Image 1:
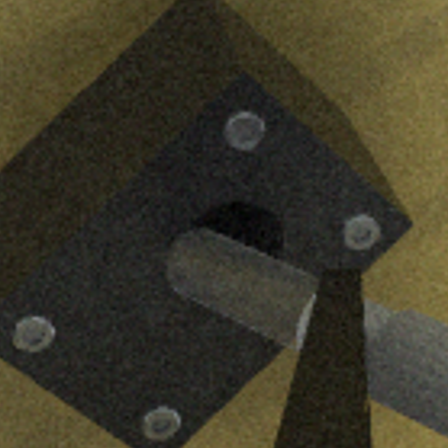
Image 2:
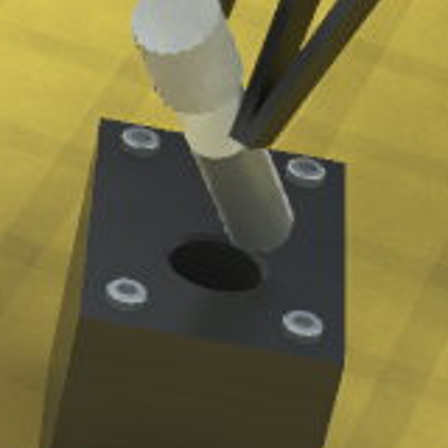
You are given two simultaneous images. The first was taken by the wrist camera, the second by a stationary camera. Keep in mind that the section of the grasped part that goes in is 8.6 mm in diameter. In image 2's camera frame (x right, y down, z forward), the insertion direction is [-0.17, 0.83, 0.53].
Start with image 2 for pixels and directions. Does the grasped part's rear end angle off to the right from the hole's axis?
No

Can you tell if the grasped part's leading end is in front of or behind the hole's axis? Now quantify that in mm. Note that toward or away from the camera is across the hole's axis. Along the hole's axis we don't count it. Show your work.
Image 2: leading end at x=261, y=226, hole at x=216, y=262
Image 1: leading end at x=189, y=259, hole at x=233, y=245
Let g be the gap along the axis, d the offset away from image 2's camera, and s the offset to the right in image 2
s ≈ 4.4 mm
In image 2 it looks 5.6 mm out along the axis: 0.85 g + 0.53 d = 5.6
In image 1 it looks -5.7 mm across the axis (right is positive): -0.93 d - 0.37 s = -5.7
Solving: g = 3.9 mm, d = 4.4 mm
Final answer: 4.4 mm behind

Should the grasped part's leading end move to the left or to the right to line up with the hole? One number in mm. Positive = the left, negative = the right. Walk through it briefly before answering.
Leading end at x=261, y=226, hole at x=216, y=262
Gap along the axis ≈ 3.9 mm
Pushed straight in, it lands at x=255, y=252
Its miss has a component of 35.2 px to the right
Scale that way ≈ 7.95 px/mm
Offset = 35.2 / 7.95 = 4.4 mm
Final answer: 4.4

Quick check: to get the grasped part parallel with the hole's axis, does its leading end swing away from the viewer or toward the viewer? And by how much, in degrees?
29° toward
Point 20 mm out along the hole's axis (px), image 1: x=261, y=325
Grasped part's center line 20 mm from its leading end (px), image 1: x=306, y=313
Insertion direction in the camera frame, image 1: [-0.30, -0.34, 0.89]
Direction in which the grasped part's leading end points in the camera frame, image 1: [-0.79, -0.23, 0.57]
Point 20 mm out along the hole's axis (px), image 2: x=248, y=127
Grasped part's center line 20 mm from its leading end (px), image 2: x=225, y=139
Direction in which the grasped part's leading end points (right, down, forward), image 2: [0.26, 0.53, 0.81]
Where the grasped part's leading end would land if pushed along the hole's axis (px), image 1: x=185, y=244
